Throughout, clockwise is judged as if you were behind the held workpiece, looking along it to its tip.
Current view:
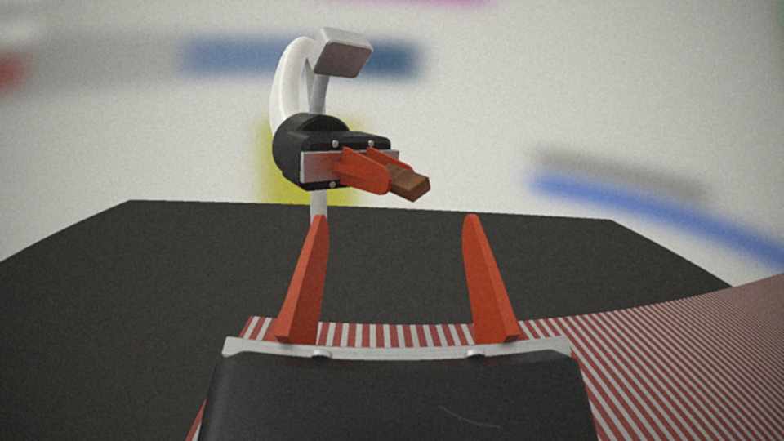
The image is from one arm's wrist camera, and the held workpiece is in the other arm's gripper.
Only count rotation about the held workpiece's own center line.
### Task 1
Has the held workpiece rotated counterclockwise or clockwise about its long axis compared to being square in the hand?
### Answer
clockwise
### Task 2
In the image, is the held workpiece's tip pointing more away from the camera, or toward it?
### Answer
toward
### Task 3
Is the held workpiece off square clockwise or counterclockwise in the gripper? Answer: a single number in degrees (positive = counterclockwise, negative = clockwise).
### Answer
-27
